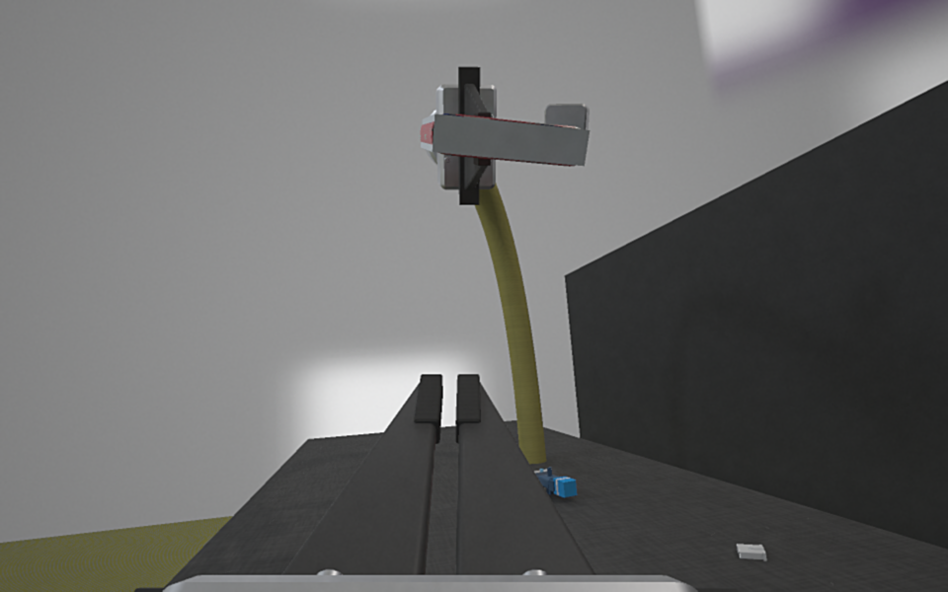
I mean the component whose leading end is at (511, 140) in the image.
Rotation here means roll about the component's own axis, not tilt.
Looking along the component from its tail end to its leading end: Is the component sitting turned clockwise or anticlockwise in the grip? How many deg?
anticlockwise, 5°
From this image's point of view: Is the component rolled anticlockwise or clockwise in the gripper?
clockwise
